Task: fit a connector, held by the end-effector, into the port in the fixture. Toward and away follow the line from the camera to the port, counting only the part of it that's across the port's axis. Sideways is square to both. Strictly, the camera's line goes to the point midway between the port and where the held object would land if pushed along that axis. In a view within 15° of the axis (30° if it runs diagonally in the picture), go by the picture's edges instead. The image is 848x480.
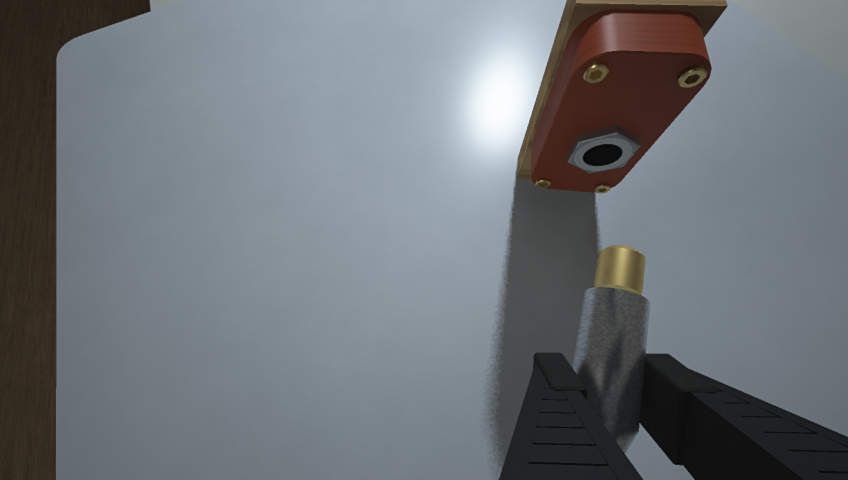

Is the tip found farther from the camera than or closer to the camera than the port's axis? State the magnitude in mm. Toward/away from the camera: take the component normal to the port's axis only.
Closer, 4 mm
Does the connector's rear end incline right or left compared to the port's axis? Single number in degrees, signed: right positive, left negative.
-10
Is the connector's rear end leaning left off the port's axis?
Yes
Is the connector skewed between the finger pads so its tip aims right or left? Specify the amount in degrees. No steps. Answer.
Right, 18 degrees
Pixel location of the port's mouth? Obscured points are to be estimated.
[602, 155]
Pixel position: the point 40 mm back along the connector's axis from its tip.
[602, 400]
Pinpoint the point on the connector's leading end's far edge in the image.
[621, 257]
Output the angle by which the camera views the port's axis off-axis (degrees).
53 degrees
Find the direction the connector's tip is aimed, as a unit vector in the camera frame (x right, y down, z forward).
[0.33, -0.88, 0.35]
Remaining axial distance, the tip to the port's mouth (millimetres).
37 mm
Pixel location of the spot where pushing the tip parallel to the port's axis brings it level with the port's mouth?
[612, 146]
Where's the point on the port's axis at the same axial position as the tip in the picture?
[609, 257]
